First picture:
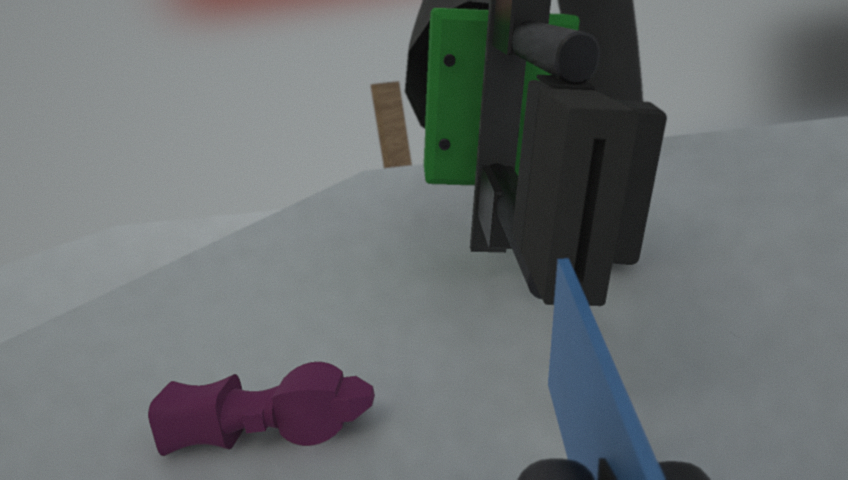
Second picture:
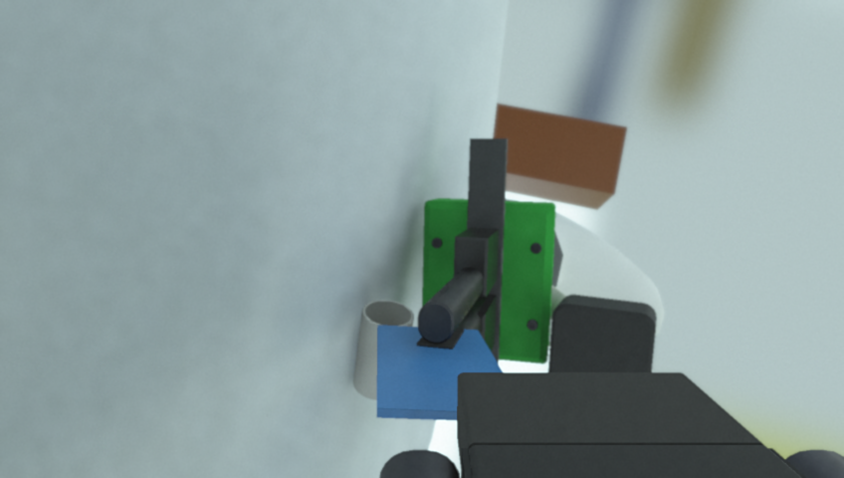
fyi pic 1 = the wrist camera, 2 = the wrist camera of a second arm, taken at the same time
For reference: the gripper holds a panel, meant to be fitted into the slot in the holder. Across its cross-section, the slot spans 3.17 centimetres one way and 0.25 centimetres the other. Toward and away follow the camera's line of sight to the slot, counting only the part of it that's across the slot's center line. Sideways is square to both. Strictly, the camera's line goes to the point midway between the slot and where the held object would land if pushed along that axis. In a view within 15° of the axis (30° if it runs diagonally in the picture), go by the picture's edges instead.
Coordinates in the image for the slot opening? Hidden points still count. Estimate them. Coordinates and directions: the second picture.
[570, 407]

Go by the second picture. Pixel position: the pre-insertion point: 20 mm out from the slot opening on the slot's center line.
[548, 368]

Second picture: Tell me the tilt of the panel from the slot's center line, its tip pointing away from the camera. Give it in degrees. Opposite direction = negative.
-1

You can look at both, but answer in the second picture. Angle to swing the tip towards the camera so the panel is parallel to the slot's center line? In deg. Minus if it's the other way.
-1

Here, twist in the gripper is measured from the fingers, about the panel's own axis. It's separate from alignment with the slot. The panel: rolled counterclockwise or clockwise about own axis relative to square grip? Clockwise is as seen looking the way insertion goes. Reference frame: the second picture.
counterclockwise

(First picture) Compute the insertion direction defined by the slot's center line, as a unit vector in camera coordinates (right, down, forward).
[-0.03, -0.38, 0.93]

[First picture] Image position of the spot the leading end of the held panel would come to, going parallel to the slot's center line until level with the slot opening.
[548, 305]

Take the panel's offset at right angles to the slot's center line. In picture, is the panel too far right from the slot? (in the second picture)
No

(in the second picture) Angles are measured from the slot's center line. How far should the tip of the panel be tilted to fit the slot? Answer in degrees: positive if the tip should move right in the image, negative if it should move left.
-5°

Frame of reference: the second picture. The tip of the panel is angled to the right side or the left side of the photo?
It is angled to the right side.

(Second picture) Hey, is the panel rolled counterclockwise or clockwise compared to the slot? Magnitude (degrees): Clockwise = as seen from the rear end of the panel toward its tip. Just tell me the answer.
counterclockwise, 4 degrees

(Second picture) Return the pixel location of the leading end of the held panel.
[453, 416]

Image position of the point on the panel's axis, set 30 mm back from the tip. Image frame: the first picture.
[591, 427]

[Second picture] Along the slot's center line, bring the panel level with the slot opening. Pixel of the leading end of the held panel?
[455, 435]

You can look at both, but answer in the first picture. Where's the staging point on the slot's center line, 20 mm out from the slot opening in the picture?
[620, 251]

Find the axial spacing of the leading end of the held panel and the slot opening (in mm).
8.1 mm

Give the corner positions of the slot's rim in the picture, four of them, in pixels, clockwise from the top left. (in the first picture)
[594, 138], [606, 139], [583, 282], [572, 282]

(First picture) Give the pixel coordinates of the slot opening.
[588, 213]

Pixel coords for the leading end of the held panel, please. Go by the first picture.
[557, 324]
